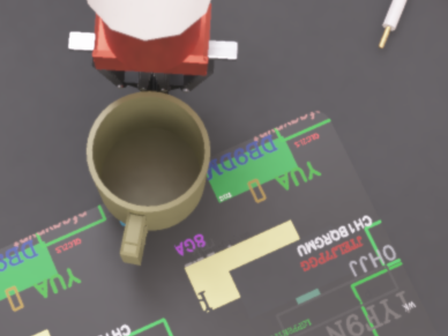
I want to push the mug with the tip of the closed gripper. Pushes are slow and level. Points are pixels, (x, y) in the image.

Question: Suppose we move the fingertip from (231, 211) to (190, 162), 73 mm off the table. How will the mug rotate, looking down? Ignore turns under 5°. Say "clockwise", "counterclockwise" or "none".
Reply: counterclockwise
